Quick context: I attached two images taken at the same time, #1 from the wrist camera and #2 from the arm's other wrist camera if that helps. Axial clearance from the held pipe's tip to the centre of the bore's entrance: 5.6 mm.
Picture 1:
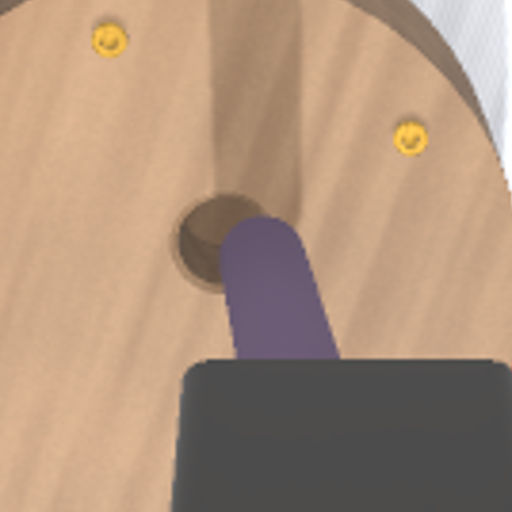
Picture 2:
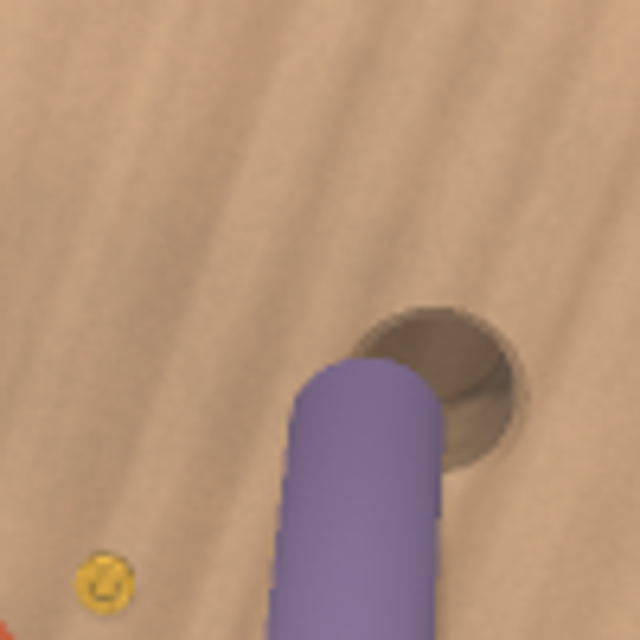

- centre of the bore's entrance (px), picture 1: (224,243)
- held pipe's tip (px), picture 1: (262,258)
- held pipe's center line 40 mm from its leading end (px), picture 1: (283,344)
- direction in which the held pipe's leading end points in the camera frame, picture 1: [-0.07, -0.25, 0.96]
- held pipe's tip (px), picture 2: (366,428)
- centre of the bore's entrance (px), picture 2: (433,400)
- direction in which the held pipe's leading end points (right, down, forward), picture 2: [0.07, -0.59, 0.81]
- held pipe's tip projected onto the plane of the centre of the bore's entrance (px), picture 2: (366,399)
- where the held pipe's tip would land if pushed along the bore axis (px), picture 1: (261,243)
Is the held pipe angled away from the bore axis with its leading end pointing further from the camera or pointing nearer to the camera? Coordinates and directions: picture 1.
further
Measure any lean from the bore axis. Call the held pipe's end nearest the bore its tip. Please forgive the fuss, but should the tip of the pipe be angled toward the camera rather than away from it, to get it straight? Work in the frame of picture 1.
Yes
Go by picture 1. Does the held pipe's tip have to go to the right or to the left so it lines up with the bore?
left
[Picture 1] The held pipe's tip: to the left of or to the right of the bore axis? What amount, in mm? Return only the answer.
right, 4 mm
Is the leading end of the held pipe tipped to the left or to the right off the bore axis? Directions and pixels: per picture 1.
left
